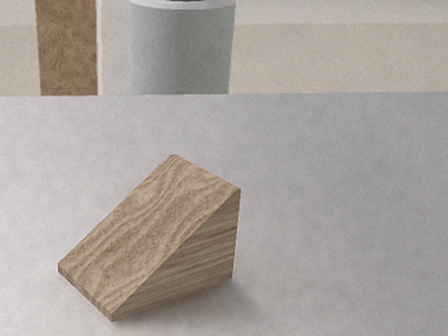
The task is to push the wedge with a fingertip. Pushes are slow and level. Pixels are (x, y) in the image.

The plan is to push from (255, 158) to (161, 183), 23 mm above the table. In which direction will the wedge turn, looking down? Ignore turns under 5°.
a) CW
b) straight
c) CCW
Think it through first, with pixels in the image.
In the image, it goes mostly left.
The center of mass is at (161, 240). Projected to the push's height, it's at (162, 207).
The push's line passes above the center of mass.
Pushing left, above the center of mass, turns it counterclockwise.
Answer: c
